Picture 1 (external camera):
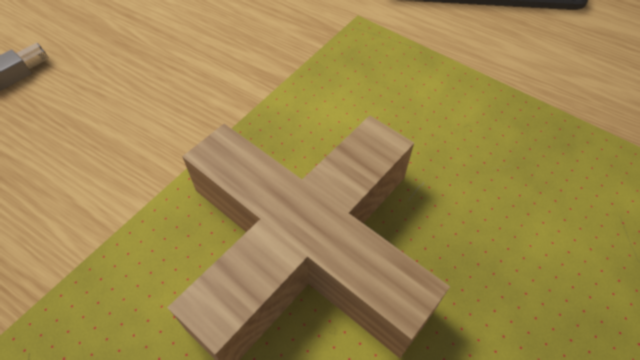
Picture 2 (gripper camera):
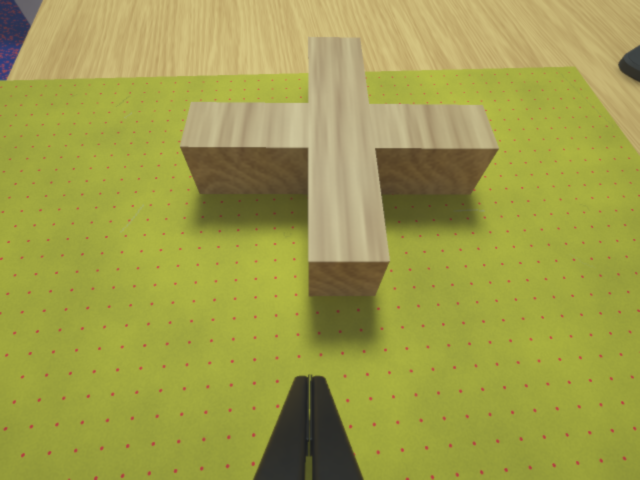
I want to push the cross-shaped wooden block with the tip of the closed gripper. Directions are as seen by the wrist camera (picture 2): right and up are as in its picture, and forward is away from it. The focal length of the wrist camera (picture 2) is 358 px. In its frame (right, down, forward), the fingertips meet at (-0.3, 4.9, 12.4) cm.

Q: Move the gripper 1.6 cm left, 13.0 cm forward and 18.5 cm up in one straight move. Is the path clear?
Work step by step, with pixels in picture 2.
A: Path of the gripper's tip: (309, 381) to (292, 47)
Height above the table: 1.5 cm to -0.2 cm
After 3.6 cm, a finger hits the cross-shaped wooden block at (308, 283).
Answer: No

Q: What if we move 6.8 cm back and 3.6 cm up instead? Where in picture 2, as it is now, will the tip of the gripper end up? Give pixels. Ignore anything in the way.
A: (297, 324)

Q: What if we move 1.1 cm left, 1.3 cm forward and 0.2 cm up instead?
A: (283, 361)

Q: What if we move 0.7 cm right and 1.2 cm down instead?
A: (329, 415)
